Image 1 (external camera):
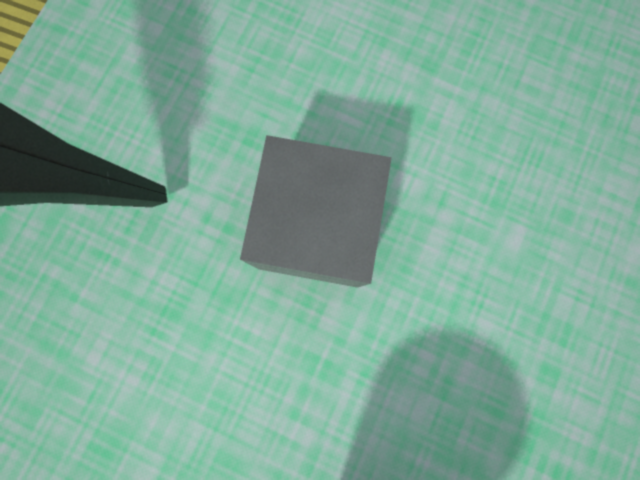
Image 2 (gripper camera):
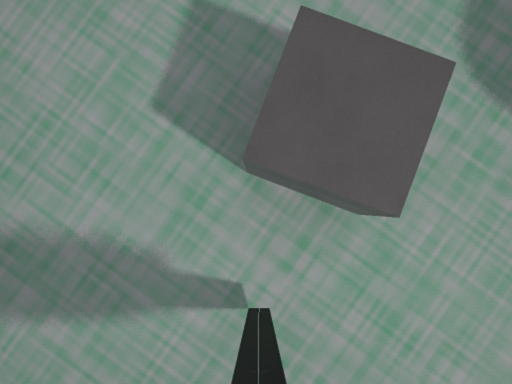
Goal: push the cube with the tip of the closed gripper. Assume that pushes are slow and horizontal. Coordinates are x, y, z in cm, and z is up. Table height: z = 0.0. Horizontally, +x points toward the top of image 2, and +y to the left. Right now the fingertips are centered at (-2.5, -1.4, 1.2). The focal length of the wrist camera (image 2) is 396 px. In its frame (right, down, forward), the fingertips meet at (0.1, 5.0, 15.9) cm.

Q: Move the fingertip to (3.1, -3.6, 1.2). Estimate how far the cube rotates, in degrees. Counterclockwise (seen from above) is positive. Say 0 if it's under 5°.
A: 0

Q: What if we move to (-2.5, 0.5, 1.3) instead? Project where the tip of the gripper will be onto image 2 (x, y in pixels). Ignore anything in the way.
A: (212, 316)
